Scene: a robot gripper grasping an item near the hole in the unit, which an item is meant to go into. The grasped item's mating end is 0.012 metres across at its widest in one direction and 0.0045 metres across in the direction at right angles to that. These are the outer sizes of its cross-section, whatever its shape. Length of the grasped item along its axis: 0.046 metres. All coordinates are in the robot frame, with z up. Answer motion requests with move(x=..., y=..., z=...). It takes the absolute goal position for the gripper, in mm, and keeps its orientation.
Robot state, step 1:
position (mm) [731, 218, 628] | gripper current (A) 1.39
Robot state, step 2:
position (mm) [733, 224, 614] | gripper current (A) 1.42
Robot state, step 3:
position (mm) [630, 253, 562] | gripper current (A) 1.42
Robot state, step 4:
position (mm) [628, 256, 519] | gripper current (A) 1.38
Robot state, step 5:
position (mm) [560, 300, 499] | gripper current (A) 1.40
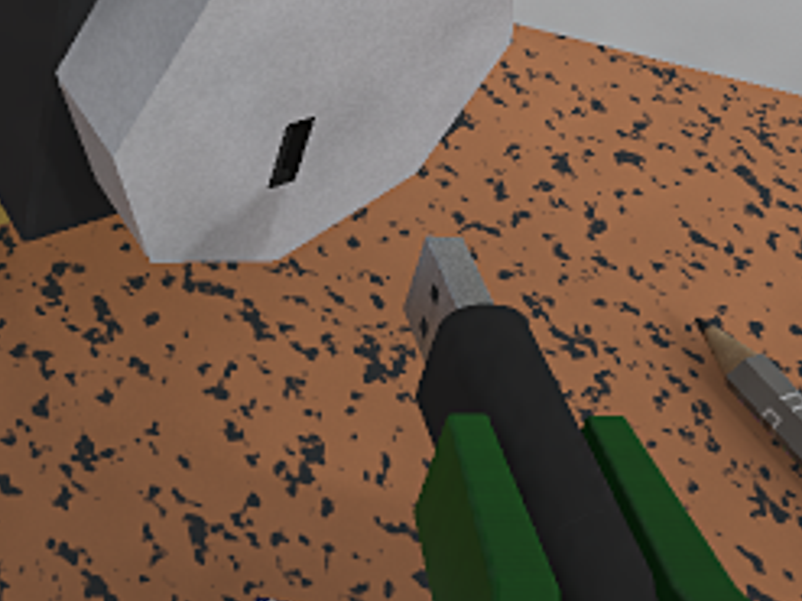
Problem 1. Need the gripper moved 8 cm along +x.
move(x=640, y=300, z=499)
